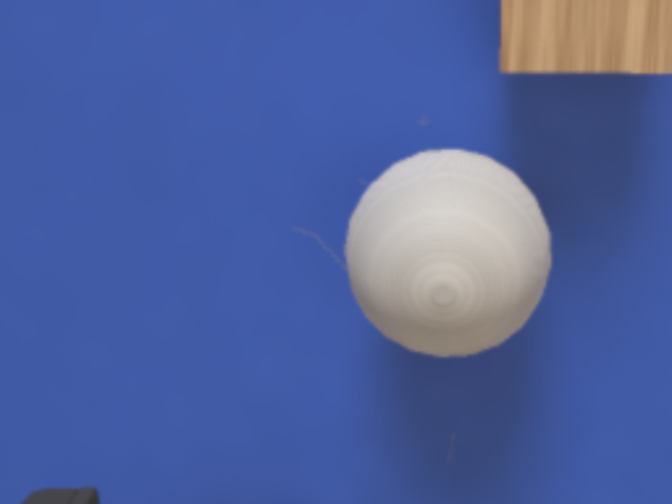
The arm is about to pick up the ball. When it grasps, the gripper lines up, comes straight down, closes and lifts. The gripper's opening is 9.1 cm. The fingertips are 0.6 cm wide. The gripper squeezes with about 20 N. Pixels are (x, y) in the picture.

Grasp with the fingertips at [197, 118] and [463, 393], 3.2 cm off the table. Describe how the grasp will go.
A finger catches its edge, and pushes it aside.
